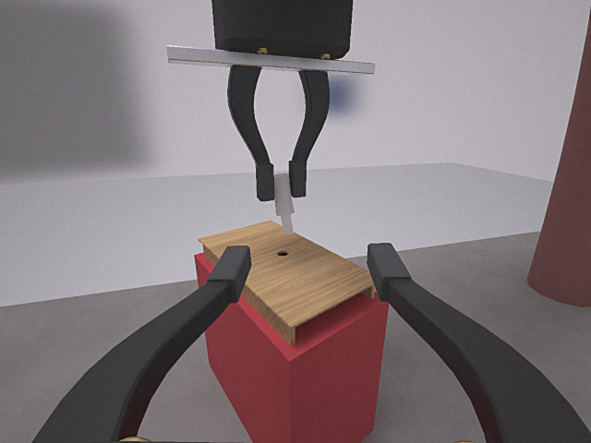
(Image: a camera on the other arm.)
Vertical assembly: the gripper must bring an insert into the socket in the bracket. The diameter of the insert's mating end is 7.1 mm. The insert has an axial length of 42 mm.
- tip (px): (288,233)
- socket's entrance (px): (282,253)
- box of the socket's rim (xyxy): [277, 250, 288, 255]
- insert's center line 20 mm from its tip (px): (284,206)
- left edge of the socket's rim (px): (277,253)
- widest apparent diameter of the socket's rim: 11 px
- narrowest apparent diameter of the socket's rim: 5 px
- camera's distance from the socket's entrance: 20.4 cm
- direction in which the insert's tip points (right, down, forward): [0.14, 0.95, 0.30]
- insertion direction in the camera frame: [0.00, 0.94, 0.33]
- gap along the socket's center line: 14.6 mm
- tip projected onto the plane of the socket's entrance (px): (288,252)
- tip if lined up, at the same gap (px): (282,234)

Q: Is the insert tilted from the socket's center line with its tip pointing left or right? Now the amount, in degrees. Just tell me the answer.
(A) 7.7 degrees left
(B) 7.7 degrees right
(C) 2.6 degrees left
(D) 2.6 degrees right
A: B

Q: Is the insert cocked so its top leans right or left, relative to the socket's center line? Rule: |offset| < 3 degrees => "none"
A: left
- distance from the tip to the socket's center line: 4.6 mm
